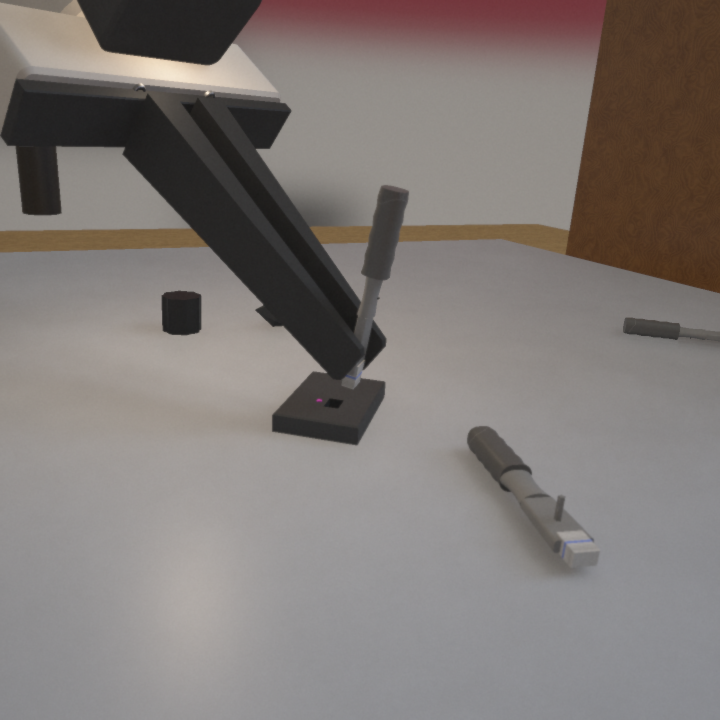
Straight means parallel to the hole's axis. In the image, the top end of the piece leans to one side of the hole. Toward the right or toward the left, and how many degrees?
Toward the right, 8°
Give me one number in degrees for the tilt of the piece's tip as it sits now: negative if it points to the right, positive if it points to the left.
+8°
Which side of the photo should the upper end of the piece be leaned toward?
The left.
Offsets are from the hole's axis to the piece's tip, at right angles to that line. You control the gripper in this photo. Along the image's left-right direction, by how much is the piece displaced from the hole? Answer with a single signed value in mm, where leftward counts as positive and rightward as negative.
-6 mm
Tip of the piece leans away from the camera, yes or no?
Yes
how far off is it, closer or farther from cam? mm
closer, 3 mm
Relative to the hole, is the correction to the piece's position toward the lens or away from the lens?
Away from the lens
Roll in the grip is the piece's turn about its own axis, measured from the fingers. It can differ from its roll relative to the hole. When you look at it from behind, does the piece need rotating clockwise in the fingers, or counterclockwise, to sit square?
clockwise
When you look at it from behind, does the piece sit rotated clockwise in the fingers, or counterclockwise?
counterclockwise
